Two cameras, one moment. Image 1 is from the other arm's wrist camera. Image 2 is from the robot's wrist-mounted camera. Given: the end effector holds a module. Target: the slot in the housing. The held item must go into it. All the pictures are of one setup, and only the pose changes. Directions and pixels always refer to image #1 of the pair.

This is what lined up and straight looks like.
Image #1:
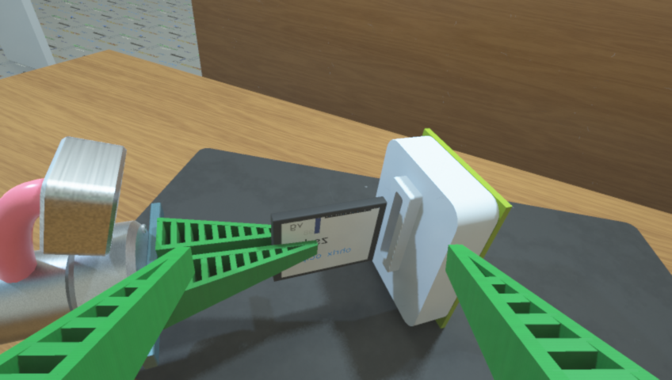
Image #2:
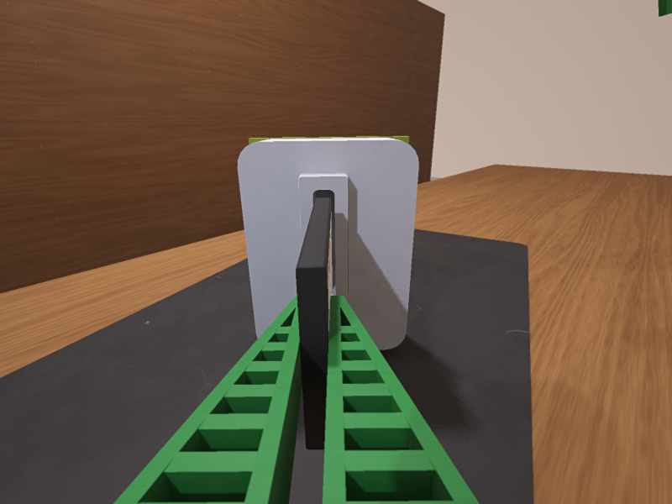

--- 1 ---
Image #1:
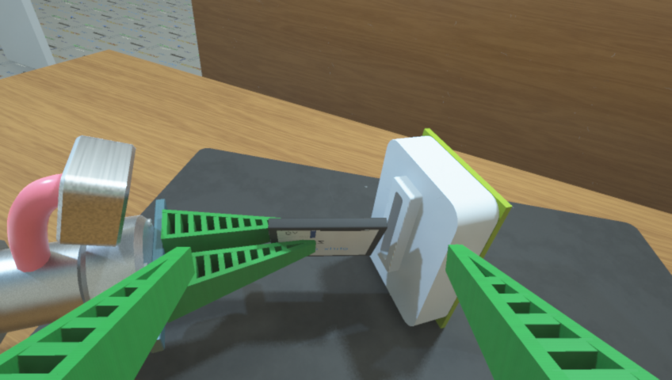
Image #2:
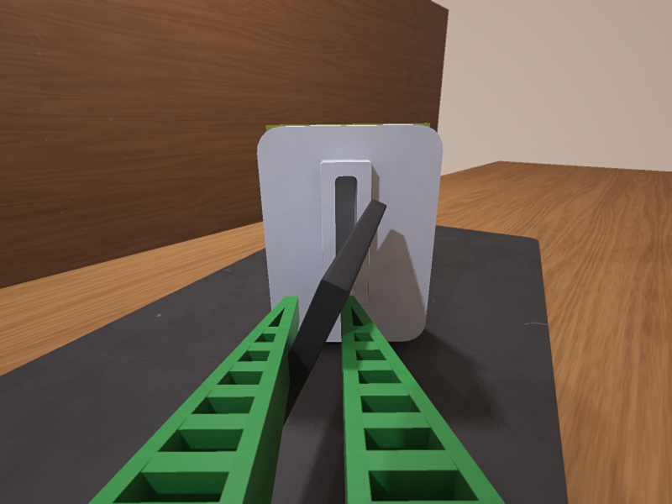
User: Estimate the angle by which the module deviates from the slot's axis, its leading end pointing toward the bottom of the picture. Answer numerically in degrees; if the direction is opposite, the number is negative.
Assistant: 10

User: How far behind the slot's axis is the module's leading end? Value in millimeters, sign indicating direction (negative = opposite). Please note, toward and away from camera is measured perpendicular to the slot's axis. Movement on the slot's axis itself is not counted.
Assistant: 1.6

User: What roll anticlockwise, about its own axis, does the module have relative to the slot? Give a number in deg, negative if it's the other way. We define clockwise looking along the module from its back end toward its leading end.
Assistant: -23

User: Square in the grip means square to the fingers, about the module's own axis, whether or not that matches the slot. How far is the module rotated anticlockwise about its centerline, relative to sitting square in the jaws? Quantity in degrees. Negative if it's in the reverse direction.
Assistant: -22

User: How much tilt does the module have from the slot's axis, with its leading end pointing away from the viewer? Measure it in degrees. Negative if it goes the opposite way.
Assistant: -11

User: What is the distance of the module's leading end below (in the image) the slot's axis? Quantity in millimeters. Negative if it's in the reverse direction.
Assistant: 5.5
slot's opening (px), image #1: (390, 227)
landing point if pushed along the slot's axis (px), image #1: (391, 235)
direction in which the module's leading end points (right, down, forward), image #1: [0.99, 0.01, 0.11]

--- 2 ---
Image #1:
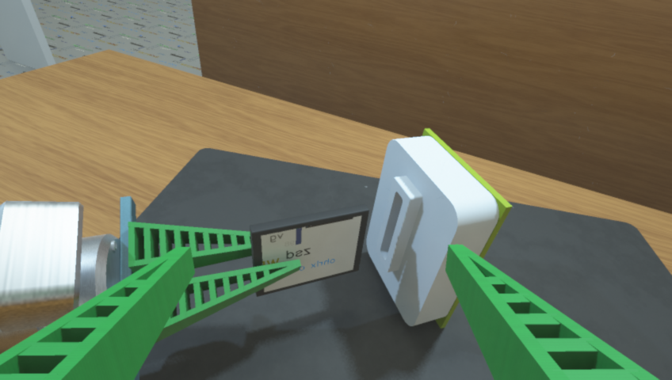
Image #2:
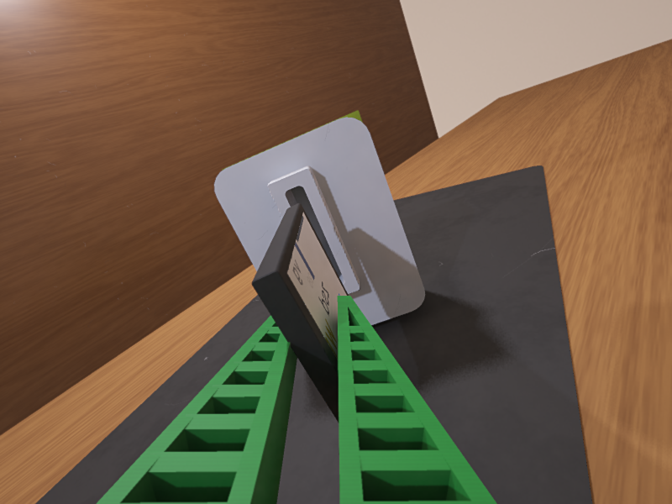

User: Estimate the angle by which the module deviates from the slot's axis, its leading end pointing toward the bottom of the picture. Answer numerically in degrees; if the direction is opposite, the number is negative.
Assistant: -1

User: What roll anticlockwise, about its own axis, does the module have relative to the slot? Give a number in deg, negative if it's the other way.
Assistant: 3

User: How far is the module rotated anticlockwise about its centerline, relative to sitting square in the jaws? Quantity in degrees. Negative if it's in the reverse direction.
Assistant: 25

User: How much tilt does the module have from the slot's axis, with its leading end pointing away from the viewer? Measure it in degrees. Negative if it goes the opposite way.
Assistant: 1

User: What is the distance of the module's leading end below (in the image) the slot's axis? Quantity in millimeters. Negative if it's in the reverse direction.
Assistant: 3.9
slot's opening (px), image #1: (390, 227)
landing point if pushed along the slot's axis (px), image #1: (391, 233)
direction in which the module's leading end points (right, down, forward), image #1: [0.93, -0.15, 0.34]

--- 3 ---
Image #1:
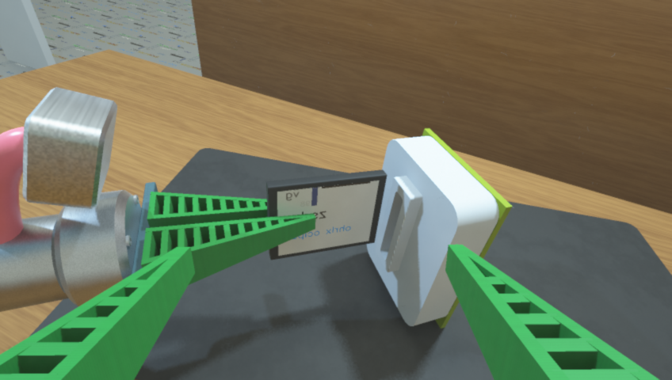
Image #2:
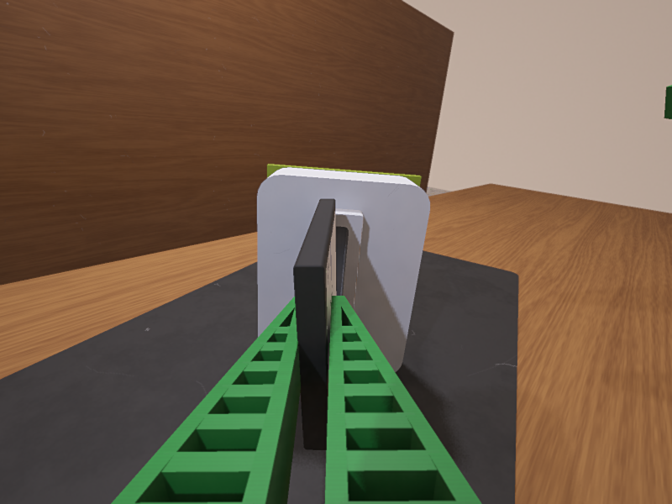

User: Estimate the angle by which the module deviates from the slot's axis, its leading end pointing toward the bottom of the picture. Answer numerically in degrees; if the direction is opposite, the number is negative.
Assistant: 2

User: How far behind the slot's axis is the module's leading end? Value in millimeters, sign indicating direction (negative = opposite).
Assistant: -9.9

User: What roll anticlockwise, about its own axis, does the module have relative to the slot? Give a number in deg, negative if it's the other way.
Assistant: 5

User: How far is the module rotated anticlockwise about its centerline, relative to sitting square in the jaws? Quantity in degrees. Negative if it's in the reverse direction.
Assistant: 0

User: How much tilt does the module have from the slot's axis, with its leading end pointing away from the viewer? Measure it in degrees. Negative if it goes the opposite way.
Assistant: -1

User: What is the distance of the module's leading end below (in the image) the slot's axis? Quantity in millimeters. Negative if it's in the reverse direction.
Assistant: -14.2
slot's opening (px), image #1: (390, 227)
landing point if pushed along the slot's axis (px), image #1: (393, 205)
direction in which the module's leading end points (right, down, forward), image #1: [0.95, -0.11, 0.29]

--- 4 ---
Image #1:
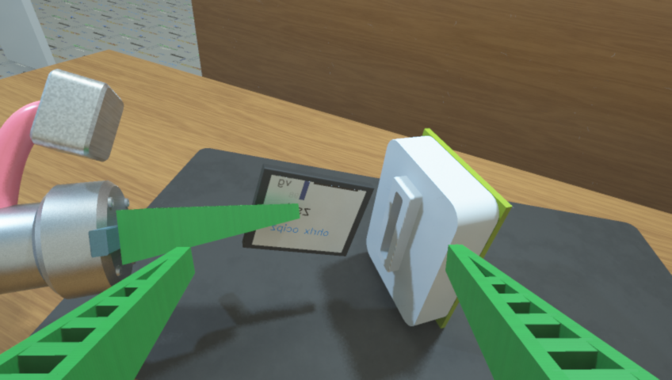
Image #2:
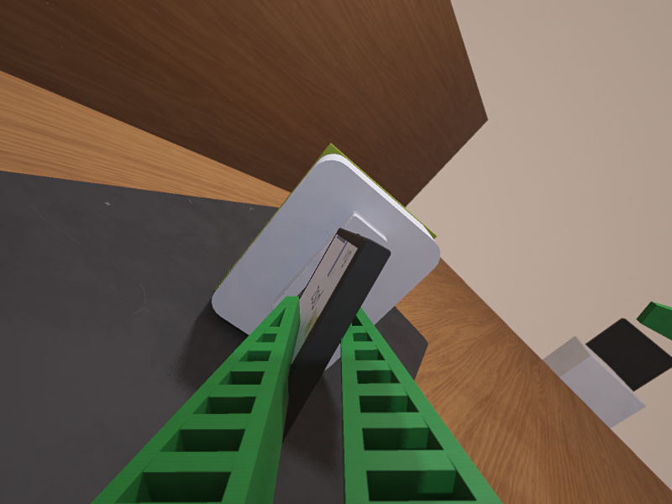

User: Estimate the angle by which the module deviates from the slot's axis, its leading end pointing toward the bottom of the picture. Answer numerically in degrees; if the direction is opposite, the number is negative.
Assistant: 15

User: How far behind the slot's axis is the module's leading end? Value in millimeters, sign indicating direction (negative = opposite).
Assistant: 2.6

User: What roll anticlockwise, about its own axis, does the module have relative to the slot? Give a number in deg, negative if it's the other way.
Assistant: 10

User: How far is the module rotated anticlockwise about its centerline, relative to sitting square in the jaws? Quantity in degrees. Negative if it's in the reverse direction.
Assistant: -30

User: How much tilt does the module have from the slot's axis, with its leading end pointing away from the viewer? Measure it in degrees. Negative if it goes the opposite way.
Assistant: 8

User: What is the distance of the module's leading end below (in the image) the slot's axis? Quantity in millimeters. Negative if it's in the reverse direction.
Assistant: -8.3
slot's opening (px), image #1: (390, 227)
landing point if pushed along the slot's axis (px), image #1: (386, 216)
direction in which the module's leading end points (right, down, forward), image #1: [0.90, 0.15, 0.40]
